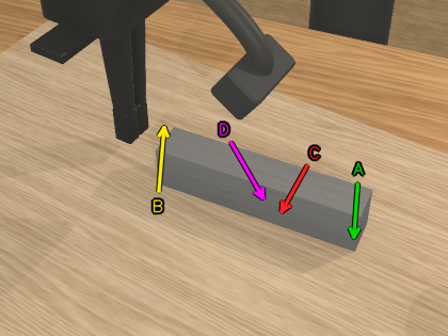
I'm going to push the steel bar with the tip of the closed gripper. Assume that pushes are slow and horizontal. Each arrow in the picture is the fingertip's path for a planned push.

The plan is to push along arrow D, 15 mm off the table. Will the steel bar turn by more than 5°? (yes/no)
yes
